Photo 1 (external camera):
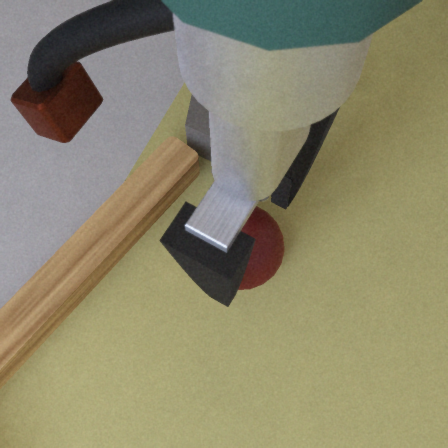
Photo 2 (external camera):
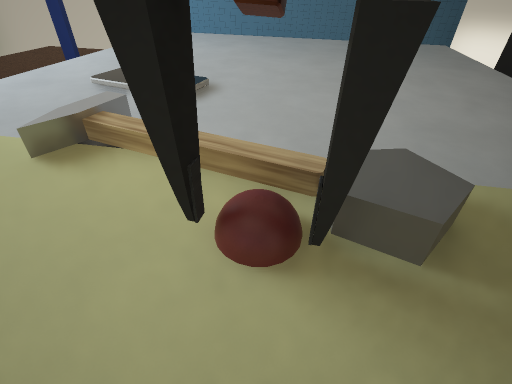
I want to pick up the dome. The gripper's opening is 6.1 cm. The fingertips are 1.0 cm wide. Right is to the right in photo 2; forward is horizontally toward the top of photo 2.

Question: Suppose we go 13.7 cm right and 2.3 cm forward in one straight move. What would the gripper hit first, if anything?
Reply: The dome
